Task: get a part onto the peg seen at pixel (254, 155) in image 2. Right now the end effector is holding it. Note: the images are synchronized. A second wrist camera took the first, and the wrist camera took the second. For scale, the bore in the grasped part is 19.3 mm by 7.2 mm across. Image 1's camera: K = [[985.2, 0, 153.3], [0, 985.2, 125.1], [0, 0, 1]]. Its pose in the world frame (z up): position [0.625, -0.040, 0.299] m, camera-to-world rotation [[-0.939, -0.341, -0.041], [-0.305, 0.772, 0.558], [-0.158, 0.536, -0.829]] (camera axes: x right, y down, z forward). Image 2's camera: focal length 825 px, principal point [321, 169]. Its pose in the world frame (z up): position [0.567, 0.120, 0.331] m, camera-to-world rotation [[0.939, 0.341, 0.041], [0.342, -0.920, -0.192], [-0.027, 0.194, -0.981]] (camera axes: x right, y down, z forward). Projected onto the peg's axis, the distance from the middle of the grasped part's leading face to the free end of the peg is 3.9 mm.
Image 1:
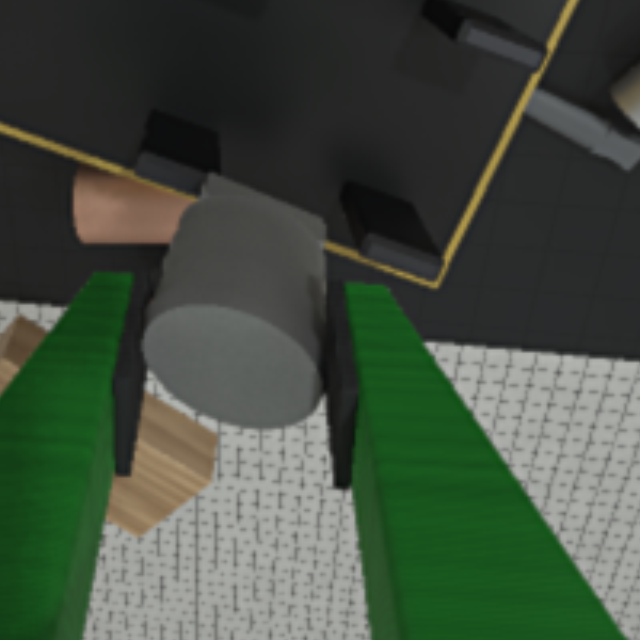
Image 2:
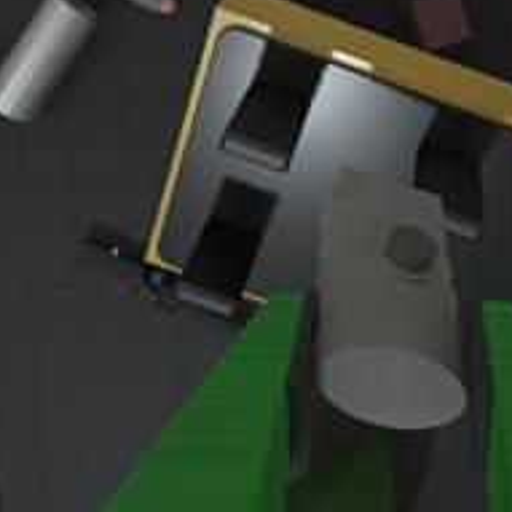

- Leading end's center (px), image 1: [254, 223]
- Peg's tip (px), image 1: [403, 261]
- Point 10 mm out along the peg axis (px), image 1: [412, 281]
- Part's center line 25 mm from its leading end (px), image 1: [247, 270]
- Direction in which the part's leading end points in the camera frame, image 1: [0.15, -0.25, 0.96]
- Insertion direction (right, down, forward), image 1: [0.06, -0.27, 0.96]
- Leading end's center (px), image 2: [382, 202]
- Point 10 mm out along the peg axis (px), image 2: [245, 174]
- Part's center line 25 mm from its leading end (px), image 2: [385, 265]
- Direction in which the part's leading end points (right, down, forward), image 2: [0.04, -0.49, 0.87]
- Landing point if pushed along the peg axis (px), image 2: [383, 194]
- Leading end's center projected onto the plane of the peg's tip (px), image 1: [253, 216]

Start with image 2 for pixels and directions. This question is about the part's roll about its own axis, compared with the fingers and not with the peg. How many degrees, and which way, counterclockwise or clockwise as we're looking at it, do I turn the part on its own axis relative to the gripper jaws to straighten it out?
20.4 degrees counterclockwise

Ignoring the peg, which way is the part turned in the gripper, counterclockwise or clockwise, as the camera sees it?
It's turned clockwise in the gripper.

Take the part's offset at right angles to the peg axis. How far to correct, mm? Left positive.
32.5 mm

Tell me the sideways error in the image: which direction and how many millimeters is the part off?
Right, 32.5 mm

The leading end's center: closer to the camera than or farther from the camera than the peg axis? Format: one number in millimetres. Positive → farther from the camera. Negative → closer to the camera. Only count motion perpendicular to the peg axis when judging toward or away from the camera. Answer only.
0.8

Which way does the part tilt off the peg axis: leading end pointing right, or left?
Left

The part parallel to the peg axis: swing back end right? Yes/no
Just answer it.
No

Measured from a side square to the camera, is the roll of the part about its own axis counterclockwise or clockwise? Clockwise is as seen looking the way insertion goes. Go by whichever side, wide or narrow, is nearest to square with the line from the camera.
Clockwise

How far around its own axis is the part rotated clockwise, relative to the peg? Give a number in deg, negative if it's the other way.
0.9
